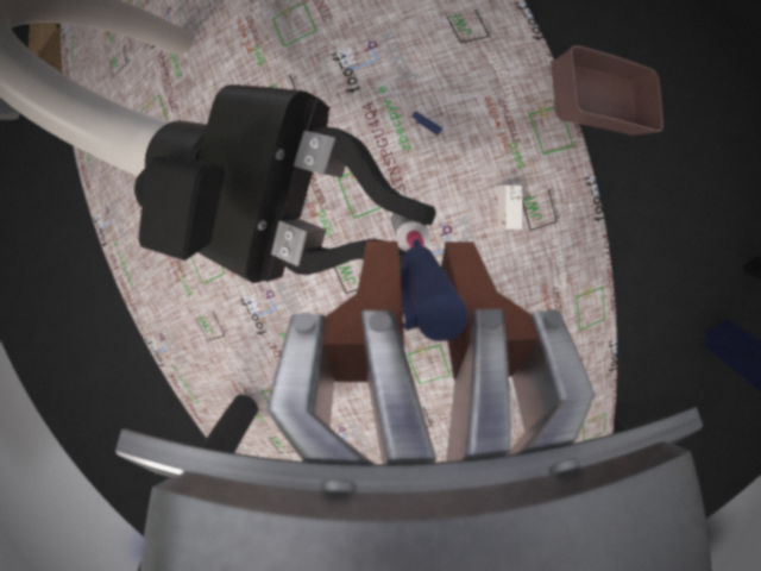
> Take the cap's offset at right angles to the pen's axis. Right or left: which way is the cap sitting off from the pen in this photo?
left

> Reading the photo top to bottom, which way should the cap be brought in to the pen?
Toward the top

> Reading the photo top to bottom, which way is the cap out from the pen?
Toward the bottom
